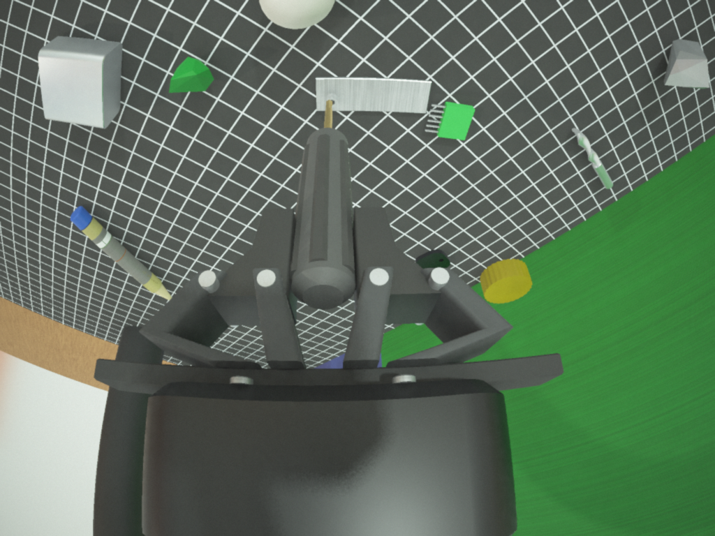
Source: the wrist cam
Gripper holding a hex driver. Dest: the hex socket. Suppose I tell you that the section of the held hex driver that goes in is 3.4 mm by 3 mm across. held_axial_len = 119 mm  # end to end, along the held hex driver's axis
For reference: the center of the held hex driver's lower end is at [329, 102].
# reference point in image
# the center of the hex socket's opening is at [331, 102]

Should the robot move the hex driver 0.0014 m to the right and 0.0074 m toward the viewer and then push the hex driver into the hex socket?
Not yet. That move goes the wrong way. Swing the hex driver's back end 5 degrees away from the viewer, pivoting on its tip. Move the hex driver 0.0014 m to the right and 0.0074 m away from the viewer. Then guide it straight in.
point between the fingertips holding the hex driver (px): [324, 229]
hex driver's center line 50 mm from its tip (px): [327, 152]
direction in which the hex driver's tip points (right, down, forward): [-0.05, -0.75, 0.66]
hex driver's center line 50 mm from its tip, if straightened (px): [326, 162]
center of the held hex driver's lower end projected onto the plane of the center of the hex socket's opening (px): [329, 90]
